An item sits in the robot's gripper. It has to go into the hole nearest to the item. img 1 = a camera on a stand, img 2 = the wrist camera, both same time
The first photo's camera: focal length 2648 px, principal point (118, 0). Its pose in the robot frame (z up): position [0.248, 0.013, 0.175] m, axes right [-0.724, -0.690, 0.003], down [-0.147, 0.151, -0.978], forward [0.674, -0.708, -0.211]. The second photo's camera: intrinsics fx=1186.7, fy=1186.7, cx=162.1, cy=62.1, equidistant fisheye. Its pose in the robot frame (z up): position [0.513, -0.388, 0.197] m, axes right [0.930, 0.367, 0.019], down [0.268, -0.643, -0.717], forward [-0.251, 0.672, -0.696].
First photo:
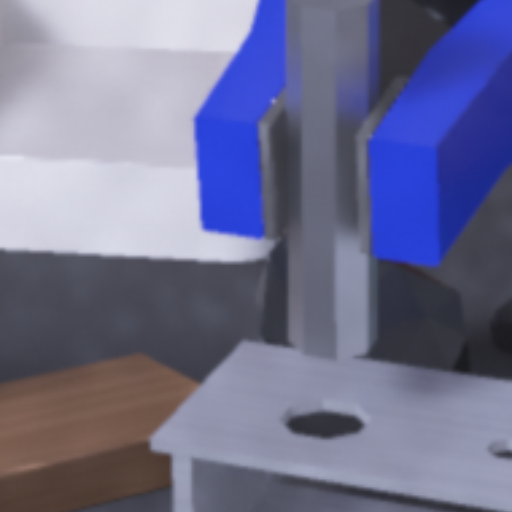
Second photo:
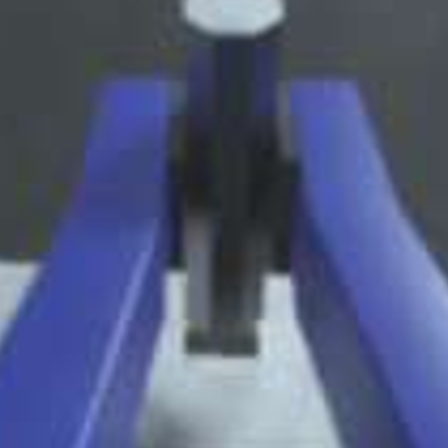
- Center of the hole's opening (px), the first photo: (325, 418)
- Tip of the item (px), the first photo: (333, 338)
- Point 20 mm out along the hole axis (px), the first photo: (323, 297)
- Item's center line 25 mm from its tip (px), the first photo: (332, 189)
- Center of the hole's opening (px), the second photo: (222, 343)
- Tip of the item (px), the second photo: (223, 307)
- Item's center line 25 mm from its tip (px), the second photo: (227, 188)
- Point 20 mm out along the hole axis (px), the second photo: (230, 265)
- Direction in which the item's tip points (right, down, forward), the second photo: [0.01, 0.82, 0.57]
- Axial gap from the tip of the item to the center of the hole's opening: 12.3 mm
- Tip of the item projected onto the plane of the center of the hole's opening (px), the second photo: (219, 354)
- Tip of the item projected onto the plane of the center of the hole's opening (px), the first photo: (333, 413)

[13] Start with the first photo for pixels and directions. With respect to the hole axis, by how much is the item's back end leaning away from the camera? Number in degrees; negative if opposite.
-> -4.7

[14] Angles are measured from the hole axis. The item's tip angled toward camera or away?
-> away

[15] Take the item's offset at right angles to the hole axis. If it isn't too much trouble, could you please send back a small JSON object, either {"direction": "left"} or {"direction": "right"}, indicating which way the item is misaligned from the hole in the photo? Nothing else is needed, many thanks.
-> {"direction": "right"}

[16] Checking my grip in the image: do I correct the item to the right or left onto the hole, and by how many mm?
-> Left, 1.4 mm

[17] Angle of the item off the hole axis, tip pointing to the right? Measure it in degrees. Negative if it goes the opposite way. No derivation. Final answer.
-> -0.4

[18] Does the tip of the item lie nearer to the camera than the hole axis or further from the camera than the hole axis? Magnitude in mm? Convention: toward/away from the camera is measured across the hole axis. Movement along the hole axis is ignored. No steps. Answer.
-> Further, 2.0 mm

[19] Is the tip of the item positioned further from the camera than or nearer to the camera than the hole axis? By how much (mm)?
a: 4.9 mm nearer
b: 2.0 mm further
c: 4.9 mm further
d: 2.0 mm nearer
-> b

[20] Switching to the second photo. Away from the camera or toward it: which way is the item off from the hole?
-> toward
